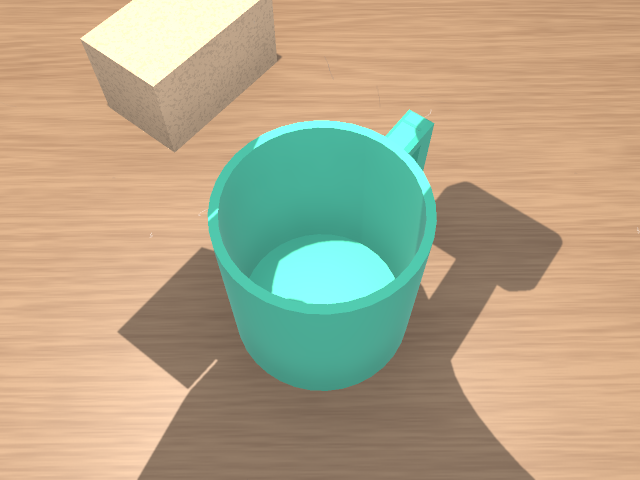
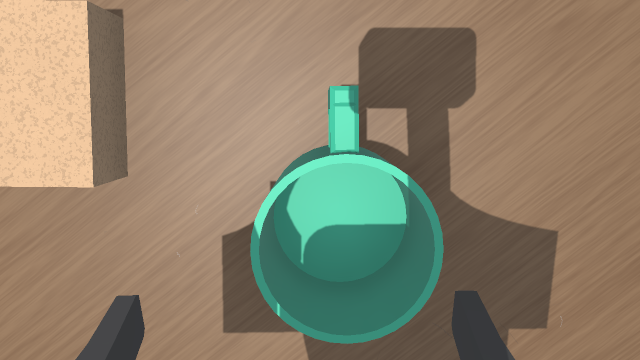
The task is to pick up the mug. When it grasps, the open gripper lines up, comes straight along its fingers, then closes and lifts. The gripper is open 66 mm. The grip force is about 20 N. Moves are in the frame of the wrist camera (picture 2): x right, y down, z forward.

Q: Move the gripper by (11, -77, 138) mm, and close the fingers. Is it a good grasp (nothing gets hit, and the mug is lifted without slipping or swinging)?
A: Yes

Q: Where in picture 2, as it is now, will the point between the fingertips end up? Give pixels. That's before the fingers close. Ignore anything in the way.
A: (334, 69)

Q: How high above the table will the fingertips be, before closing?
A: 49 mm

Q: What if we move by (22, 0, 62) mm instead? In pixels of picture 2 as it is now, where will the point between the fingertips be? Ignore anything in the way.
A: (373, 266)

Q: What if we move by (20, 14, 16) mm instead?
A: (382, 355)

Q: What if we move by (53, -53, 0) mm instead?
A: (547, 60)

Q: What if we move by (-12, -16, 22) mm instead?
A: (251, 225)
